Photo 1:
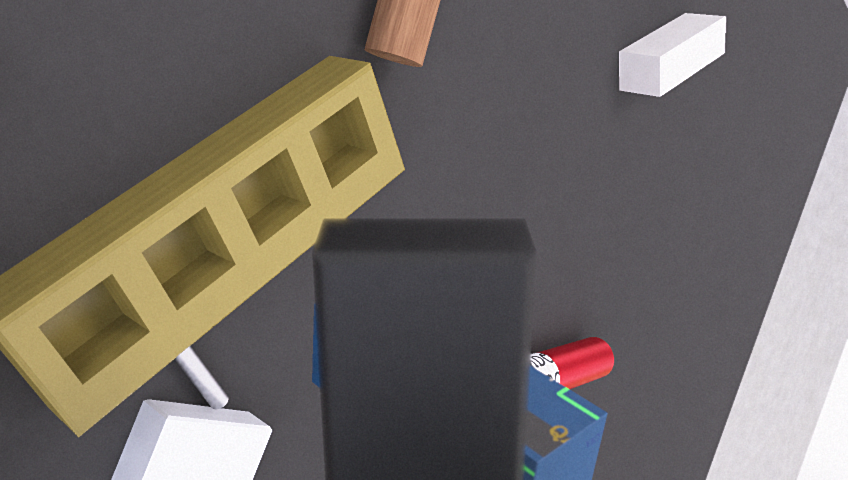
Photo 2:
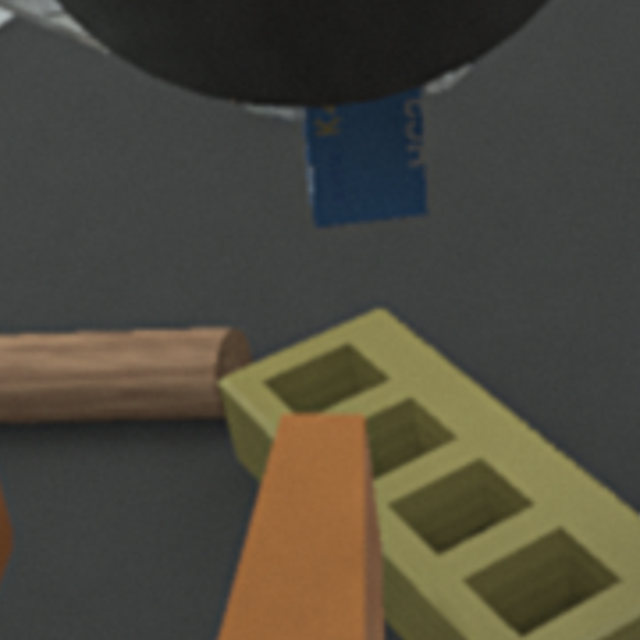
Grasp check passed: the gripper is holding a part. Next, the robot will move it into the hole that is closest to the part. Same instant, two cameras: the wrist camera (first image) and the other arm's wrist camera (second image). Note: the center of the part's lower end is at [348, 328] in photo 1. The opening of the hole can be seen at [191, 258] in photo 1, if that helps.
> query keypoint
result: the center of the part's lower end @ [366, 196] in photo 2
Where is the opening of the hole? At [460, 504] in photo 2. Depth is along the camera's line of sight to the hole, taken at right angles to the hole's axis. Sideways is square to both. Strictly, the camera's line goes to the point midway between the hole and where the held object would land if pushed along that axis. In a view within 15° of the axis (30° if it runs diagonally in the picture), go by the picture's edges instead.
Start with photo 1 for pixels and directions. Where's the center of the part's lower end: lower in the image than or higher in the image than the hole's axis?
Higher
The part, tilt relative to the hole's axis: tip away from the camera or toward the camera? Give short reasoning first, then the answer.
If it were straight, the part would be seen about 47° from end-on
It's seen about 51° from end-on
Its rear end leans 51 - 47 = 4° away from the camera, so its tip points toward the camera
Answer: Toward
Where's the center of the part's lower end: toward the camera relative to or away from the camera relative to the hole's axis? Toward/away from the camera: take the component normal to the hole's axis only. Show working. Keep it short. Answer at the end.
Photo 1: tip at [348, 328], hole at [191, 258]
Photo 2: tip at [366, 196], hole at [460, 504]
Let g be the gap along the axis, d the offset away from photo 1's camera, and s the offset downward in photo 1
s ≈ -2.2 mm
In photo 1 it looks 29.0 mm out along the axis: 0.58 g + 0.82 d + 0.01 s = 29.0
In photo 2 it looks 45.1 mm out along the axis: 0.82 g + 0.44 d - 0.37 s = 45.1
Solving: g = 56.4 mm, d = -4.5 mm
Answer: Toward
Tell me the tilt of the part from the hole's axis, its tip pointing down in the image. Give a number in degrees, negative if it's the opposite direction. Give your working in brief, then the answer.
Tip at [348, 328]
30 mm back along its center line: [474, 416]
If it were straight, that would be at [479, 394]
The difference has a component of 22.2 px down in the image
At about 6.74 px/mm, that's 22.2 / 6.74 = 3.3 mm
Its rear end leans asin(3.3 / 30) = 6° that way, so its tip points up in the image
Answer: -6
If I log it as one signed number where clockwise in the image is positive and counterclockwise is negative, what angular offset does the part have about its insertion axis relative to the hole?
21°
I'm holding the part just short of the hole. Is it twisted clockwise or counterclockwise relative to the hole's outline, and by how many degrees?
Clockwise, 21 degrees.
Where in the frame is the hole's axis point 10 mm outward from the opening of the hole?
[215, 271]
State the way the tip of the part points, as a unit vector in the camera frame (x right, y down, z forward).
[-0.69, -0.37, 0.62]
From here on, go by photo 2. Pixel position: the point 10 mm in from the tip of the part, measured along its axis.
[362, 134]
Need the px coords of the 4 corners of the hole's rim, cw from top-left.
[386, 505], [481, 457], [535, 504], [437, 556]
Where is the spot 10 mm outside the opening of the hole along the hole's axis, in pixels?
[449, 451]
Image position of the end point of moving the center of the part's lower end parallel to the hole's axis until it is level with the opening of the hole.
[433, 518]
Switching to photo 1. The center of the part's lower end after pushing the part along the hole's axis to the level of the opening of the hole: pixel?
[181, 242]
